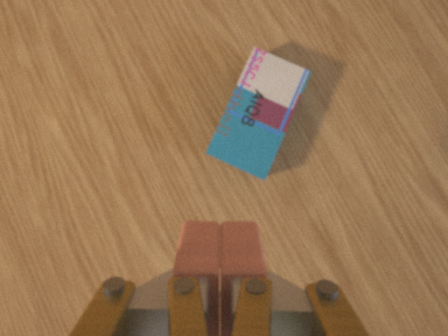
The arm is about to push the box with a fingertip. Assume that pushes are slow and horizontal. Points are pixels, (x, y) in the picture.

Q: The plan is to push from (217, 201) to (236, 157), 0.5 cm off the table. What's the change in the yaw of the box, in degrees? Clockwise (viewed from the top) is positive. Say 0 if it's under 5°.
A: 0
